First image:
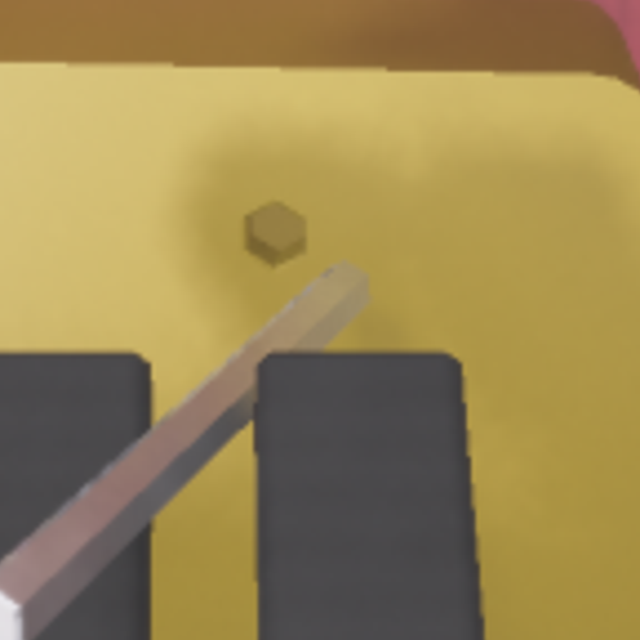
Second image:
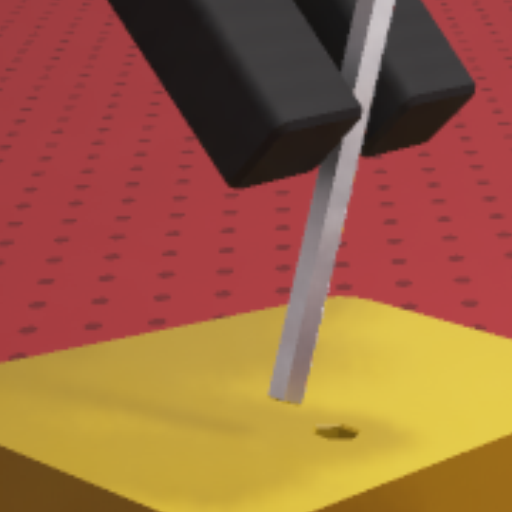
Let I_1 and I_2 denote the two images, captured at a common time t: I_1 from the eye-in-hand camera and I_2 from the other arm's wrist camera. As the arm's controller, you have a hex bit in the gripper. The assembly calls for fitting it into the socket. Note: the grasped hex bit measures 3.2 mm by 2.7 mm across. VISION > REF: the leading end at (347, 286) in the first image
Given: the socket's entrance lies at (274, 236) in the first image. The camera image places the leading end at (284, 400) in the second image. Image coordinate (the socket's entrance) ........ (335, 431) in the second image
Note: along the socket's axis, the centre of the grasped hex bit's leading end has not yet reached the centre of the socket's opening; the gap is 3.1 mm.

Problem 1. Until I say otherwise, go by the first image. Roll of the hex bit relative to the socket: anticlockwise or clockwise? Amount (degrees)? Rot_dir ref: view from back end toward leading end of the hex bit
anticlockwise, 5°
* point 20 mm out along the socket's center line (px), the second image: (351, 187)
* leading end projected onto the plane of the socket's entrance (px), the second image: (283, 436)
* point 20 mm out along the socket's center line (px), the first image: (245, 349)
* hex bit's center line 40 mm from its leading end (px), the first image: (52, 566)
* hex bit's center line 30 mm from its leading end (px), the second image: (371, 19)
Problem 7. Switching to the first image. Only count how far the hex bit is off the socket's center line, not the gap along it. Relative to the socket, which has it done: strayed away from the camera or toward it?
away
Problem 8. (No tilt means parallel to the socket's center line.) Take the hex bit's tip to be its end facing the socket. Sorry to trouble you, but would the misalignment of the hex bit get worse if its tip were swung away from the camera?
No
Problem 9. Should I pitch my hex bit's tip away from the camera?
Yes.
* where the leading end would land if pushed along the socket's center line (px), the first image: (349, 270)
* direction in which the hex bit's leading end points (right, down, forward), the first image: [0.37, -0.06, 0.93]
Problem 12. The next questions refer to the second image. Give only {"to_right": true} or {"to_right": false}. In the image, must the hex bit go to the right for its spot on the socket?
{"to_right": true}
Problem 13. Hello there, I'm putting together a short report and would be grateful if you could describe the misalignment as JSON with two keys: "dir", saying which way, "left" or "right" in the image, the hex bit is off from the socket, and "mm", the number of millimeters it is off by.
{"dir": "left", "mm": 4.2}
